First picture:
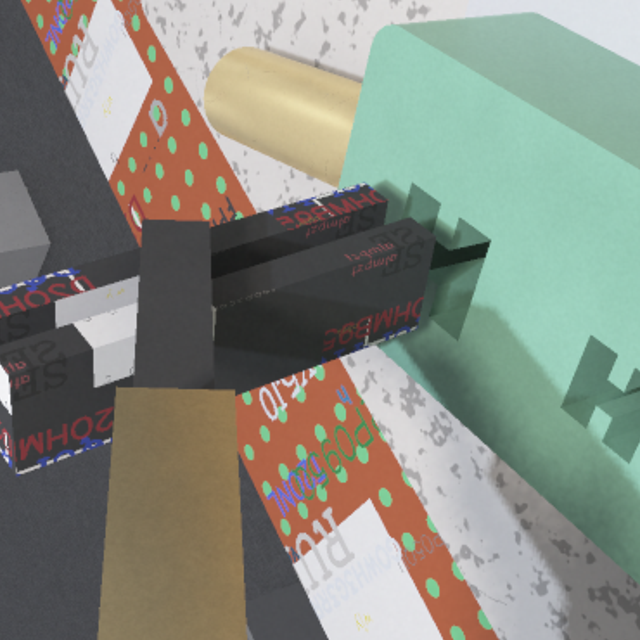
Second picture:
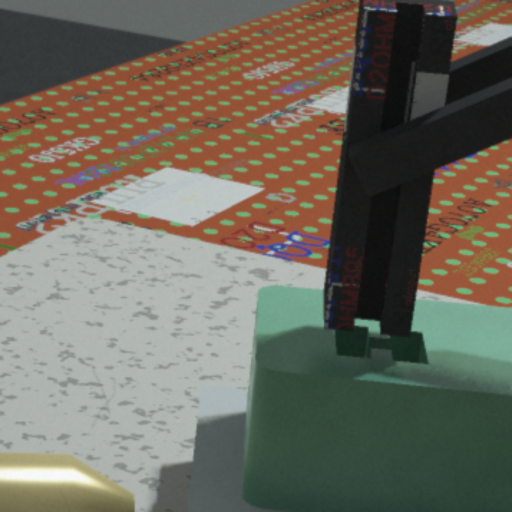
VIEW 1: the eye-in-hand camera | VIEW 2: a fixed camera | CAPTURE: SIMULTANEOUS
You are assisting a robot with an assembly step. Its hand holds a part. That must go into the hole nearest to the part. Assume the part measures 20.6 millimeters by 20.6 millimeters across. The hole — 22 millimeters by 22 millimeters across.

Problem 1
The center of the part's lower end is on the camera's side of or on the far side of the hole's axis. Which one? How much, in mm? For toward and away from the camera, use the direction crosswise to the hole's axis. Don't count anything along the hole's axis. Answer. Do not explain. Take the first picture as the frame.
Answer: 3.3 mm to the far side

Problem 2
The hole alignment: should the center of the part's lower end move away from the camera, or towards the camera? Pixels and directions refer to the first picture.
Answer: towards

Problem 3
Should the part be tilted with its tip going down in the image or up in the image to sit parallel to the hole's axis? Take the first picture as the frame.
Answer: down

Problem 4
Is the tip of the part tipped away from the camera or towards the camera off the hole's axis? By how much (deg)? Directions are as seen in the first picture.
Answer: 4° towards

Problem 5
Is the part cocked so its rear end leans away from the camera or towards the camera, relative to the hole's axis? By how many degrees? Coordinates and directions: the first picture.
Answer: 4° away

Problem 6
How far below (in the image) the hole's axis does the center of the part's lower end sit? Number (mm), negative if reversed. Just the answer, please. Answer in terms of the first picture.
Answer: -2.9

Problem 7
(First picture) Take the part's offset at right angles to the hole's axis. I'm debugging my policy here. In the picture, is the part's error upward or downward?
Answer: Upward
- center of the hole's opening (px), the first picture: (434,261)
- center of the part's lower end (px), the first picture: (390,255)
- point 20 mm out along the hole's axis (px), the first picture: (350,280)
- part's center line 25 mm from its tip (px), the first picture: (280,292)
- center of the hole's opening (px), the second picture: (380,343)
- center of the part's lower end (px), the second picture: (365,314)
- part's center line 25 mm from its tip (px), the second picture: (378,221)
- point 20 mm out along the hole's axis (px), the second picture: (389,267)
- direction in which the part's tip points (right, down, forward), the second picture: [-0.04, 0.91, 0.42]
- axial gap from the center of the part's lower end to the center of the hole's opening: 7.2 mm
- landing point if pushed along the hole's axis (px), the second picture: (362,341)
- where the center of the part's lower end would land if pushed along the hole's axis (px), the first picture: (420,249)

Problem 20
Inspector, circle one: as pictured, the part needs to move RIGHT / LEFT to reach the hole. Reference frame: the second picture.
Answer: Right

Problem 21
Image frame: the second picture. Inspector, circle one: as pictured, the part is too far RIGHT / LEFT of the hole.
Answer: Left
